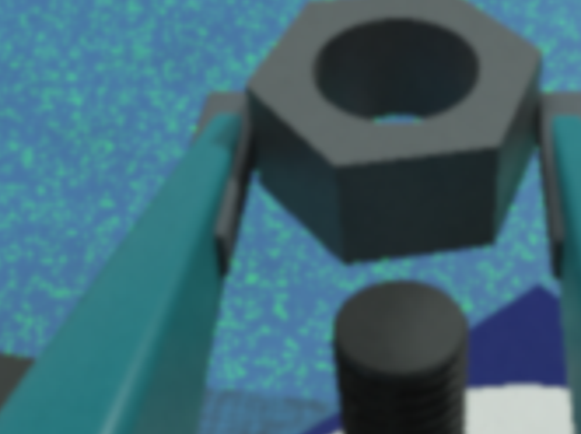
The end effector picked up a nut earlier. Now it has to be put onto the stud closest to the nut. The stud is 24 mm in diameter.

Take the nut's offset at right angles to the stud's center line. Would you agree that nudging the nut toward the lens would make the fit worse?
No
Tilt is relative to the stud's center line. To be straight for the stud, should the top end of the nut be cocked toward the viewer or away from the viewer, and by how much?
Away from the viewer, 3°
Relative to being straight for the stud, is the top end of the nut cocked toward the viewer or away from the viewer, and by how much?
Toward the viewer, 3°
